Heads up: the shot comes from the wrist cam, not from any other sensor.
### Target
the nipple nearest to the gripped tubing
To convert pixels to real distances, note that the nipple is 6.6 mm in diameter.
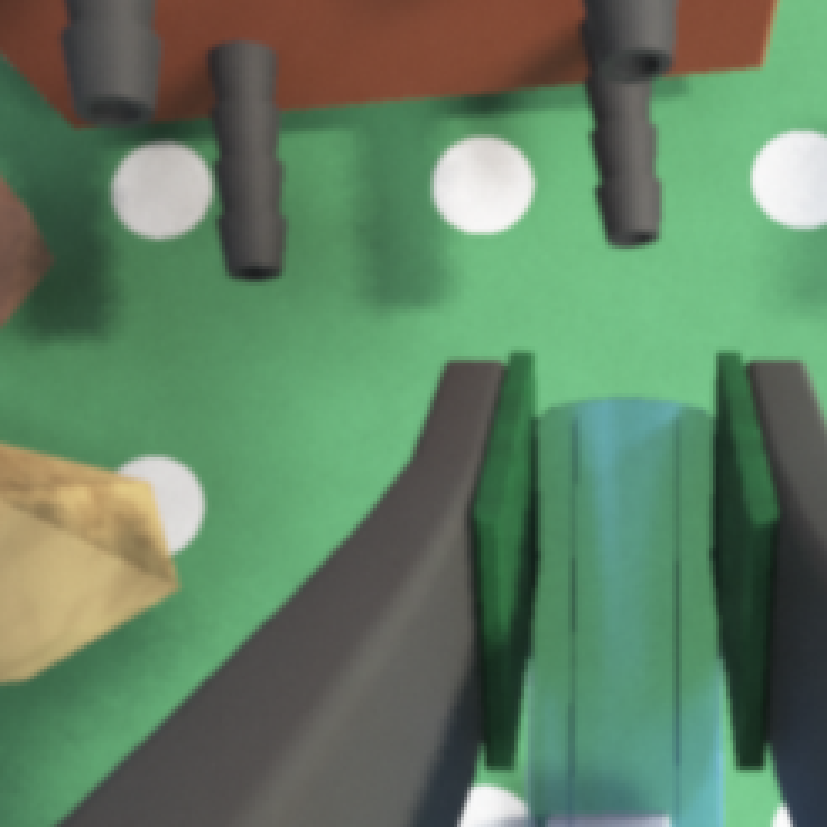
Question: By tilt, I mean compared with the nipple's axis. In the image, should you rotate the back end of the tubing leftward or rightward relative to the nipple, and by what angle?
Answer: Rightward, 5°
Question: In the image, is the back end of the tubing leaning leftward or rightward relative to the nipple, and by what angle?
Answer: Leftward, 5°
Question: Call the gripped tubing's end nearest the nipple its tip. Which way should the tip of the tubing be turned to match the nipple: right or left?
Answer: Left
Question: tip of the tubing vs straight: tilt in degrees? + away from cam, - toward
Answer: +4°
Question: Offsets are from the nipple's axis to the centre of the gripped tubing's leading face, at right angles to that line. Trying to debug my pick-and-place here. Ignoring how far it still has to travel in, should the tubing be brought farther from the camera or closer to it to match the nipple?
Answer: Closer
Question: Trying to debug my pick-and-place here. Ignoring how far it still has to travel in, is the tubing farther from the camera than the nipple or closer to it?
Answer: Farther
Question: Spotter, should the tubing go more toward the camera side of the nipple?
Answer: Yes
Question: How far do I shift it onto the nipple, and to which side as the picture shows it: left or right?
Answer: 3.1 mm to the right
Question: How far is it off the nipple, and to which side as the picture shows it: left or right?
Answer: 3.1 mm to the left
